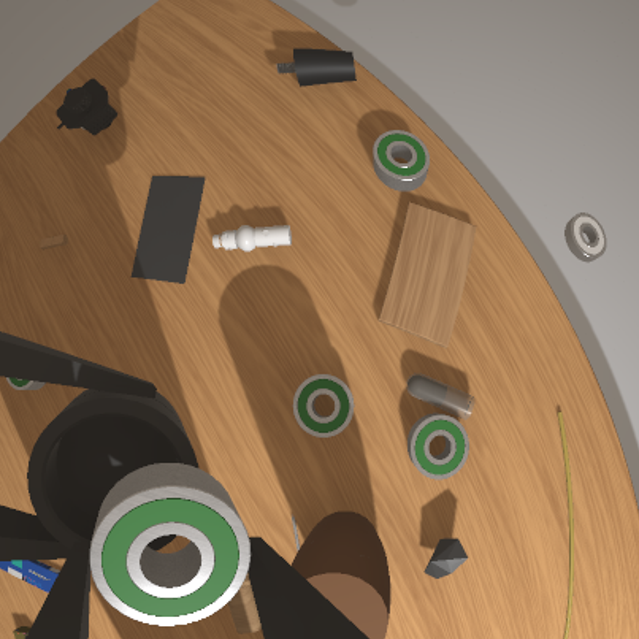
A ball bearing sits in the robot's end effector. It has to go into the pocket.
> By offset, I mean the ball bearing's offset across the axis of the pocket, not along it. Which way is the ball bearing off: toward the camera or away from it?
Away from the camera, 11.1 mm.

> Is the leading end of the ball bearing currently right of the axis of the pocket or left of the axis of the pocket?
Right

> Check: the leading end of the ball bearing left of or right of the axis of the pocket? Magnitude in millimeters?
16.5 mm right

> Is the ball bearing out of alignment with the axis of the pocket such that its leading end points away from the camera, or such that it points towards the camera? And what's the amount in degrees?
0.4° away

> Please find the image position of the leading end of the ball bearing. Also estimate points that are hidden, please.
(167, 530)

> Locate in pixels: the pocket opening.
(112, 484)

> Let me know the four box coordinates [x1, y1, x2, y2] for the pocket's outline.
[44, 417, 181, 546]

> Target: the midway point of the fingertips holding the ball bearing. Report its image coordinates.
(168, 546)

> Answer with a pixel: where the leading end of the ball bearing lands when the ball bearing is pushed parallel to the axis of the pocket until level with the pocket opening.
(166, 519)
